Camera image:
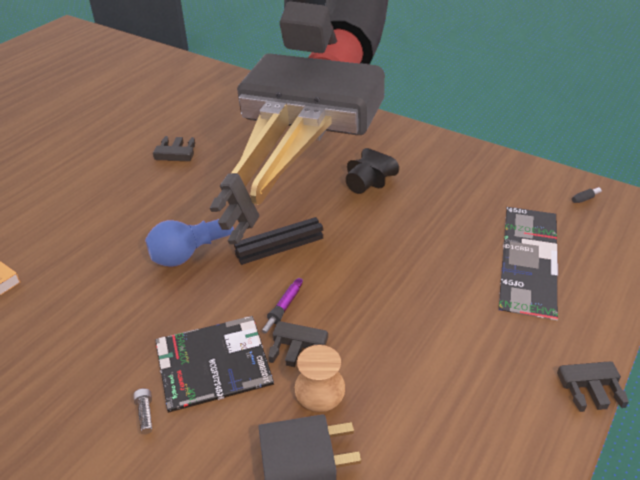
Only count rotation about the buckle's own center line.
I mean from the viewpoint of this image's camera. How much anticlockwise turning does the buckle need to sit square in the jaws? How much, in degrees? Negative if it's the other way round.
-16.9

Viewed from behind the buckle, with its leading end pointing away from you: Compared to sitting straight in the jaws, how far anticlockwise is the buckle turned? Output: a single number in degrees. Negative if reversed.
-16.9

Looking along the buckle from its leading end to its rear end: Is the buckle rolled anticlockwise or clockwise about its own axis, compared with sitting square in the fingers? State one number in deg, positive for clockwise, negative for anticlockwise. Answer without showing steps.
-16.9

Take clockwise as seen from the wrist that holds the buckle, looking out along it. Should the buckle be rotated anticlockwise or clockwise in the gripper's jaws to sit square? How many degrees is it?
anticlockwise, 16.9°
